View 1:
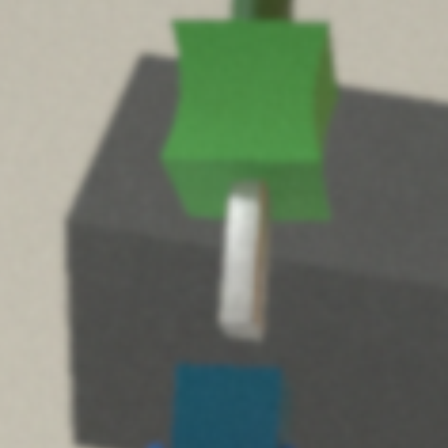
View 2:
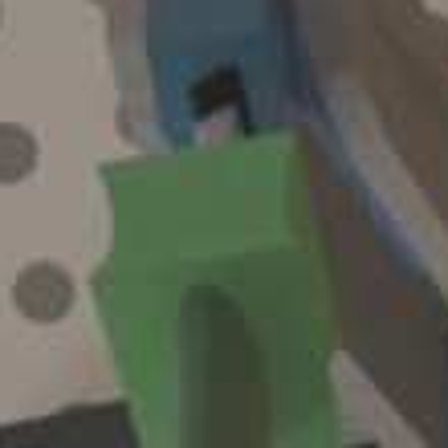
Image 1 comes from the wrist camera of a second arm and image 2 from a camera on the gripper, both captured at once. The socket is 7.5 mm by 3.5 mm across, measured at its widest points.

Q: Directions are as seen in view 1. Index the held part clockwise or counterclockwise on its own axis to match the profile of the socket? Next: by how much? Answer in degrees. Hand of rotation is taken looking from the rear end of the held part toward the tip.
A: 0°
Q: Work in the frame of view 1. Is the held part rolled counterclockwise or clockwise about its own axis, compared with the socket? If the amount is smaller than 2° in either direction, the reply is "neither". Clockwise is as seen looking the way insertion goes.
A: neither
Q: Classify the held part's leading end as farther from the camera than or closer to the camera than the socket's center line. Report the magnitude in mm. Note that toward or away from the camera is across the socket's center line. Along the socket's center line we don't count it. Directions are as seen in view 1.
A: 0 mm
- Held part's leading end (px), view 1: (241, 330)
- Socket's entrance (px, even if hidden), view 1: (236, 377)
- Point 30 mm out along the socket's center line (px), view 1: (260, 11)
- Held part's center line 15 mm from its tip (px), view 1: (253, 147)
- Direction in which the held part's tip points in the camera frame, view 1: [-0.07, 1.00, -0.04]
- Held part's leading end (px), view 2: (224, 147)
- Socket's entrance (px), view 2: (223, 114)
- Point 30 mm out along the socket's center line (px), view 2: (221, 420)
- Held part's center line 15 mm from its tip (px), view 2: (223, 292)
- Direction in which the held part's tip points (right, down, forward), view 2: [0.00, -0.64, 0.77]
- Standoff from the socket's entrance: 4 mm
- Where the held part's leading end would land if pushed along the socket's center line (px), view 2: (224, 114)
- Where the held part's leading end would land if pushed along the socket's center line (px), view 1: (237, 377)
